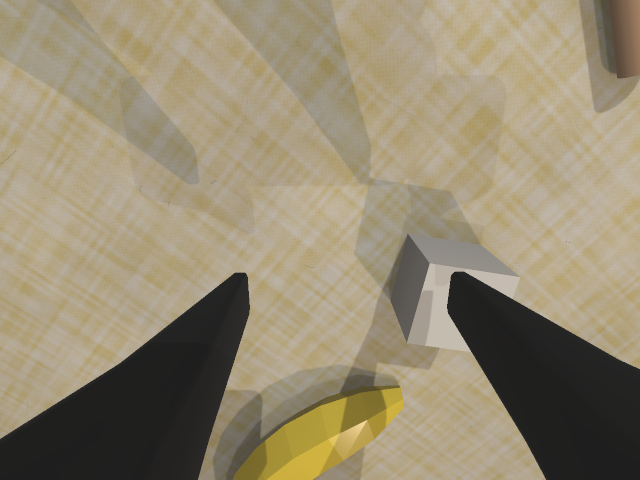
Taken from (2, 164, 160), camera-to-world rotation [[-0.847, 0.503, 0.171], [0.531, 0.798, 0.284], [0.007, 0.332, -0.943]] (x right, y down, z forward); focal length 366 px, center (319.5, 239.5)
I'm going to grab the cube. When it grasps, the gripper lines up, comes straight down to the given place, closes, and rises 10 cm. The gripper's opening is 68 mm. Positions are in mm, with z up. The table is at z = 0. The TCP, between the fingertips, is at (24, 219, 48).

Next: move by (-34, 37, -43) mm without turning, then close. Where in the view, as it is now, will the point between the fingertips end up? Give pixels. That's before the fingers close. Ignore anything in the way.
(445, 274)

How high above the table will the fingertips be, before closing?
5 mm

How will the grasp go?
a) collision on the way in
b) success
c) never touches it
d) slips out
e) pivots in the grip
b

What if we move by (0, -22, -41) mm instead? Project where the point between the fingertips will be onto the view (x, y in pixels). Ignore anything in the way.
(314, 207)

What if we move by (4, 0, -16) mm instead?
(337, 276)
